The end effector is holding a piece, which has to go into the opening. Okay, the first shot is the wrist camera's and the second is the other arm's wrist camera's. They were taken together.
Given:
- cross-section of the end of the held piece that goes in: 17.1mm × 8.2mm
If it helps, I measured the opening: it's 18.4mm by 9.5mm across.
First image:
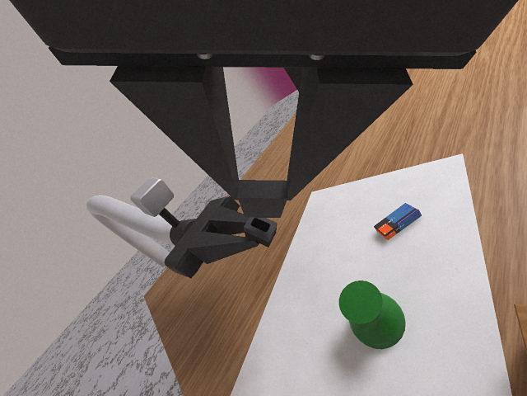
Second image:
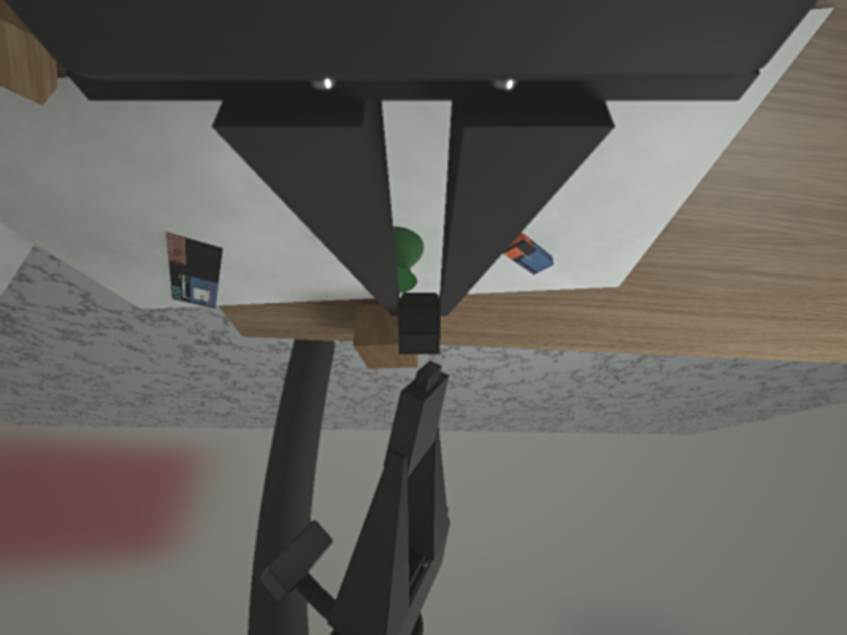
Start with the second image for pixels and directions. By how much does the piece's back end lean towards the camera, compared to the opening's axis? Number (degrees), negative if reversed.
-5.9
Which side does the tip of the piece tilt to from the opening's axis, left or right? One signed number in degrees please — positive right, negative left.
11.0
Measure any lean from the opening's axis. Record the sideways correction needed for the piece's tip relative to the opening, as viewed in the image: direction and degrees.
Left, 11.0°
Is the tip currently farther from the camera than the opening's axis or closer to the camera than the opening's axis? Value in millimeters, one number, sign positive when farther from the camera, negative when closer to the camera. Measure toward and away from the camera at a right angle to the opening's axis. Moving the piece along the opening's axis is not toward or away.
0.2
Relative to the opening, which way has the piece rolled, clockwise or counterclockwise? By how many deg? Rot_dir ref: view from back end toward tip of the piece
Counterclockwise, 25.7°
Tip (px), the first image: x=262, y=213
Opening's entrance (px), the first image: x=260, y=224
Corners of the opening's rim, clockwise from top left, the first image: x=254, y=217, x=270, y=224, x=266, y=232, x=250, y=224
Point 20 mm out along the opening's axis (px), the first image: x=260, y=214
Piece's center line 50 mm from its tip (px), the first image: x=262, y=192
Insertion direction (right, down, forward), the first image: [0.01, 0.58, 0.81]
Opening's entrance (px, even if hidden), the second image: x=419, y=343
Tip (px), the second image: x=429, y=368
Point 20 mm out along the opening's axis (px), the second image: x=419, y=379
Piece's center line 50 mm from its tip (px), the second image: x=412, y=443
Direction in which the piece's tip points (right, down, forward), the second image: [0.19, -0.91, -0.36]
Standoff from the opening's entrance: 13.7 mm
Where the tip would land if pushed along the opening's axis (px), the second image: x=429, y=343
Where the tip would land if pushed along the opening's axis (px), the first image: x=262, y=220
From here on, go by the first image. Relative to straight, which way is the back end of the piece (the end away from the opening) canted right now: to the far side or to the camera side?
Camera side
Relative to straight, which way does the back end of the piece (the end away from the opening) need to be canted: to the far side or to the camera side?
Far side
